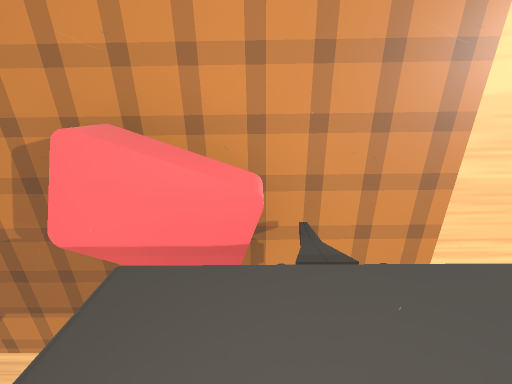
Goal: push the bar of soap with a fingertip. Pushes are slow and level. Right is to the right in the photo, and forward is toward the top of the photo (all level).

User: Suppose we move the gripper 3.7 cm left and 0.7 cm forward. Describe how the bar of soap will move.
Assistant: It slides along with almost no turn.

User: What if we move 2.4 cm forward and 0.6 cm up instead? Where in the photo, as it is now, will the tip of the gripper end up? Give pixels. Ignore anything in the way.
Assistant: (308, 189)
